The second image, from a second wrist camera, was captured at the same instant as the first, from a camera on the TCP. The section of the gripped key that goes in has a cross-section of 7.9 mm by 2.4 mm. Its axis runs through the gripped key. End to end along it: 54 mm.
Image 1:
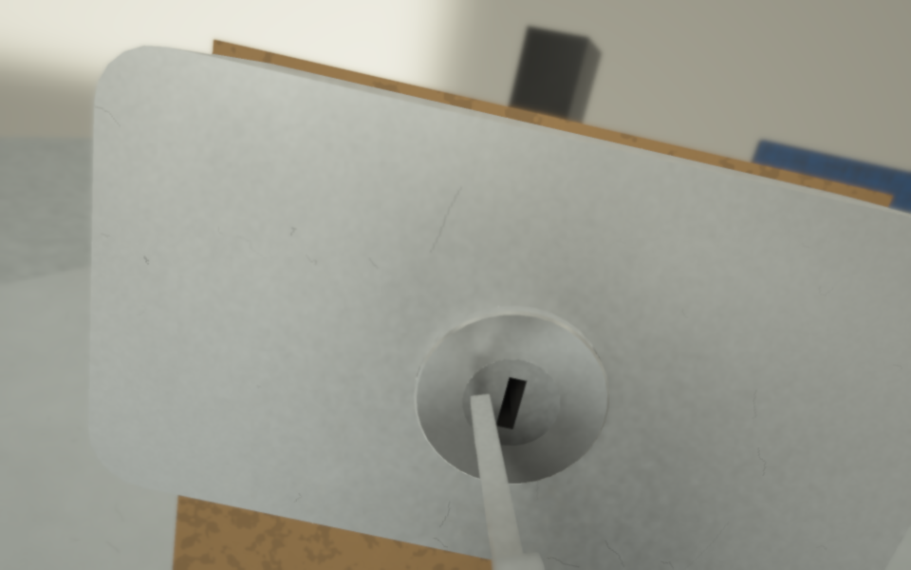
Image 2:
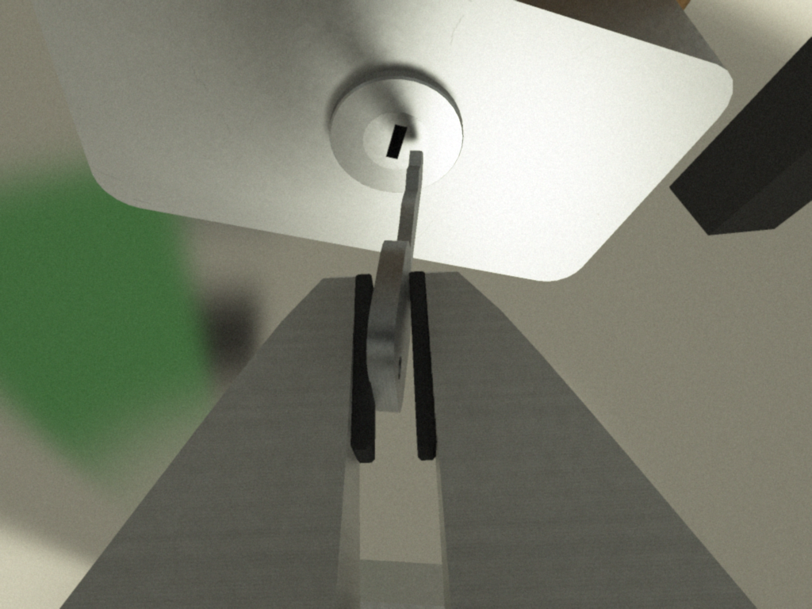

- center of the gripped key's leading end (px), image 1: (480, 408)
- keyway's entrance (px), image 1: (511, 403)
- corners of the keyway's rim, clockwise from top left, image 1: (509, 376), (527, 380), (513, 429), (495, 425)
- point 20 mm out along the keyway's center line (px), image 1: (520, 496)
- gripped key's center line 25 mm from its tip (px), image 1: (505, 552)
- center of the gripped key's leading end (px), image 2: (417, 157)
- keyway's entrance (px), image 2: (396, 142)
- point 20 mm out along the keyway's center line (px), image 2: (394, 210)
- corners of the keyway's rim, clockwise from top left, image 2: (395, 124), (407, 127), (397, 159), (385, 156)
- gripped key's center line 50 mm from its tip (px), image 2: (387, 367)
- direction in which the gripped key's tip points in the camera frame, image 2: [0.10, -0.79, 0.61]
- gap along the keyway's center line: 3.2 mm
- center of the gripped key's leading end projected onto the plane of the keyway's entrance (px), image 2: (417, 147)
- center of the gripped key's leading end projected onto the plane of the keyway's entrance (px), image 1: (480, 396)

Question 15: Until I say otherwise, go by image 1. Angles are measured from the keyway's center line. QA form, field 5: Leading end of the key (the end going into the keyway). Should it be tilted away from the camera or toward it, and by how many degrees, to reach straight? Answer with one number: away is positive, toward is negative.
3.1°

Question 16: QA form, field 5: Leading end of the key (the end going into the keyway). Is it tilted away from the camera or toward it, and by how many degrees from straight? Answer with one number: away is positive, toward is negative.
-3.1°

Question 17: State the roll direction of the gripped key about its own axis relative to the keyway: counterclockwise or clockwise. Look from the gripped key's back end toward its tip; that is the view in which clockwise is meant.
counterclockwise

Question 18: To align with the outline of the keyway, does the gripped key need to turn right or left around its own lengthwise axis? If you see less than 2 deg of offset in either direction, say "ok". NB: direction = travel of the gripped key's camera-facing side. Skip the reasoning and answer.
right

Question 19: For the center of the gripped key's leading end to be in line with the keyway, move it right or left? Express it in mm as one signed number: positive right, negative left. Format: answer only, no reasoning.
4.4

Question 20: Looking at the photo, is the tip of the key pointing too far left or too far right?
It's pointing too far left.

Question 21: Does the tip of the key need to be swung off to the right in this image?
Yes.

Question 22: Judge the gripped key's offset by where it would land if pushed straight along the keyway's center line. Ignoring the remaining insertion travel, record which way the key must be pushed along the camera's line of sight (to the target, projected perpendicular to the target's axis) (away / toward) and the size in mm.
Away, 1.3 mm

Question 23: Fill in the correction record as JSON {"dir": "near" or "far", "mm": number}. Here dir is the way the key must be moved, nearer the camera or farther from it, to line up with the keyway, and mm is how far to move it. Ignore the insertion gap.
{"dir": "far", "mm": 1.3}
